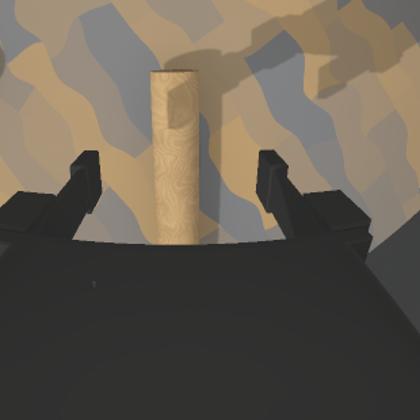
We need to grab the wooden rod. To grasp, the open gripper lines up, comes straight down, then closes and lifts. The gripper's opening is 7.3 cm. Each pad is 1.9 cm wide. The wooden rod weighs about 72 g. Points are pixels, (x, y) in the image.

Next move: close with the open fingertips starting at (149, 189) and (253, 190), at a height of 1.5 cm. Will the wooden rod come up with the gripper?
Yes.
